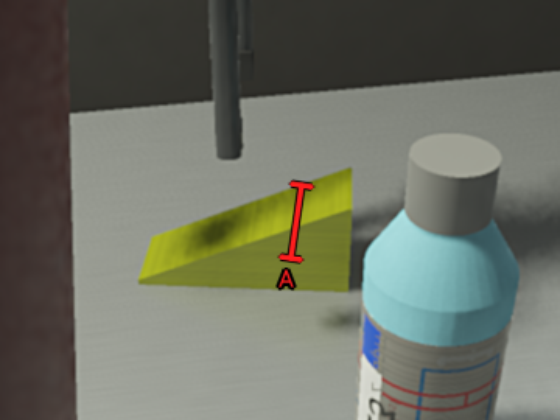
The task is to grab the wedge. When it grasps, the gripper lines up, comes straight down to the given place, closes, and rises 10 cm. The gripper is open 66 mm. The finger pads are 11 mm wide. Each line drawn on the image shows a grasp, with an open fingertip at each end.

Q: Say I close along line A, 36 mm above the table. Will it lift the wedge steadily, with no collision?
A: Yes.
